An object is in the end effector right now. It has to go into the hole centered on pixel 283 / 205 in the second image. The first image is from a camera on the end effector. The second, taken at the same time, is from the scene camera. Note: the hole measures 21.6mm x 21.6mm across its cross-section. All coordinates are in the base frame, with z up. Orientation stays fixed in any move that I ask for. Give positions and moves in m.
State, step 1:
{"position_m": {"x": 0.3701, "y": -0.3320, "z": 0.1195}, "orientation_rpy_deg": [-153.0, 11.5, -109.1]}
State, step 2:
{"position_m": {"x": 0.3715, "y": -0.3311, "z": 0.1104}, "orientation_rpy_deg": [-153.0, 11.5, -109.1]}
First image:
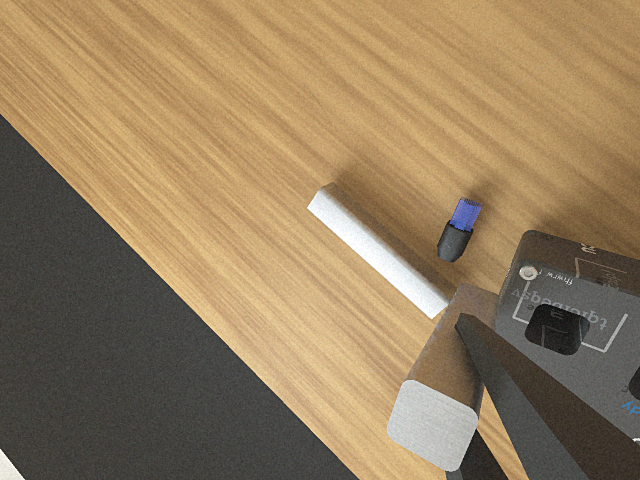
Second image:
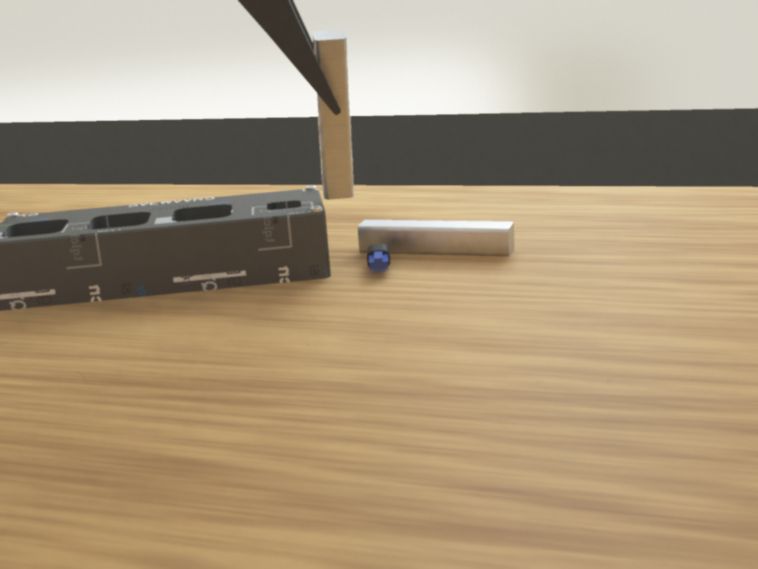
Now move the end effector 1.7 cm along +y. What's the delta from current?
{"x": 0.0000, "y": 0.0170, "z": 0.0000}
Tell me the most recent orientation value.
[-153.0, 11.5, -109.1]
